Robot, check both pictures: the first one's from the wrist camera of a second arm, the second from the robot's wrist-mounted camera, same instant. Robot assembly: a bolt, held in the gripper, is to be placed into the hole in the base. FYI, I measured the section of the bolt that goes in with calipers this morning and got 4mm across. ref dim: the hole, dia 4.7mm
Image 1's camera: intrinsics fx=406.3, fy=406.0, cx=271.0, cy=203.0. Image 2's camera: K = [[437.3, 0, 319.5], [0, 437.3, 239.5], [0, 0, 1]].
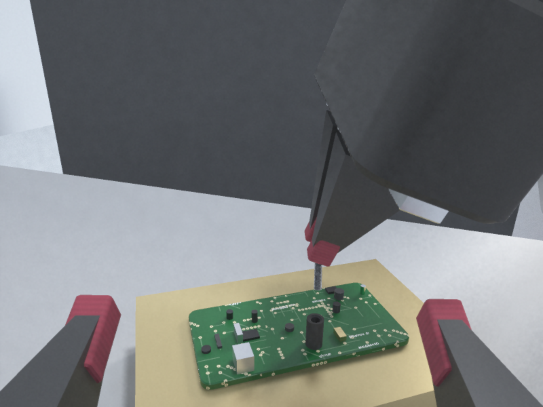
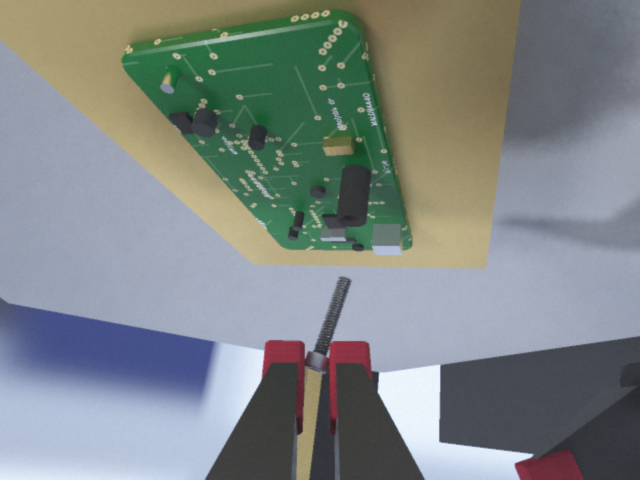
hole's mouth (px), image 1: (315, 318)
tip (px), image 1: (317, 289)
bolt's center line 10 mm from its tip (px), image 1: (318, 269)
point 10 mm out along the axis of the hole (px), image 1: (316, 302)
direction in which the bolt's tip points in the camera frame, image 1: [-0.01, 0.98, 0.18]
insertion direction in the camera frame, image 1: [-0.01, 0.93, 0.37]
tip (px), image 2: (345, 278)
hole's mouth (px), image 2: (351, 220)
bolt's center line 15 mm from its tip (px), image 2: (327, 330)
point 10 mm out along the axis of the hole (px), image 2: (347, 251)
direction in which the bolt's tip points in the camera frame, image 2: [0.33, -0.86, 0.38]
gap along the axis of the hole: 18.1 mm
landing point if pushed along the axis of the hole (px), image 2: (351, 220)
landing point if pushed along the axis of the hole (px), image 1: (315, 318)
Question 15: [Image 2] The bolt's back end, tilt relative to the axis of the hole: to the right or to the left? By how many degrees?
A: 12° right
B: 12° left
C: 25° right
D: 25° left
B
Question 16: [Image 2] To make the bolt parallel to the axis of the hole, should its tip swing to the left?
yes
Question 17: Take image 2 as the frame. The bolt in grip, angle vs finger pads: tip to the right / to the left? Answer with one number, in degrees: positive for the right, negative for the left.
19
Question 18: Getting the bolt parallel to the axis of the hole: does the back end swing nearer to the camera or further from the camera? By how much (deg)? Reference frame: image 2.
1° further
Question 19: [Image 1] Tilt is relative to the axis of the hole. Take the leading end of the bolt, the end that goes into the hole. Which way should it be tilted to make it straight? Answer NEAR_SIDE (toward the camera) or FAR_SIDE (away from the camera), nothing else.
FAR_SIDE
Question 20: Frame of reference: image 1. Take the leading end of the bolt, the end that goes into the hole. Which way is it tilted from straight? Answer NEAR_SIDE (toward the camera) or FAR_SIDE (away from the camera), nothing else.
NEAR_SIDE
